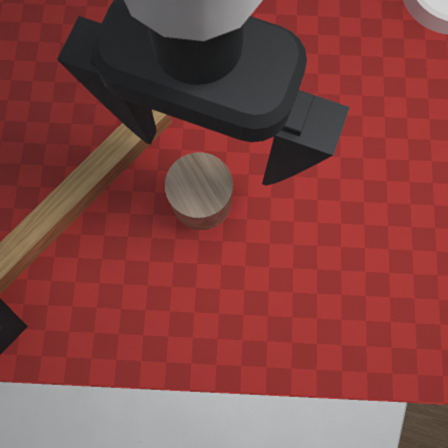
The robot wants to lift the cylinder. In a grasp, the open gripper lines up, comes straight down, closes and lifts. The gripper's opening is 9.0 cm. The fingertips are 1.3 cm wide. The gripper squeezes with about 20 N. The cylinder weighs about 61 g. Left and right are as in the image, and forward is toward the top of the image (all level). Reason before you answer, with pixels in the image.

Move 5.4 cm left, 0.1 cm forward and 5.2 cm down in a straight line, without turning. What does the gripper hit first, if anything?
Path of the gripper's tip: (208, 157) to (148, 177)
Height above the table: 5.3 cm to 0.1 cm
After 3.0 cm, a finger hits the cylinder at (232, 188).
Answer: The cylinder
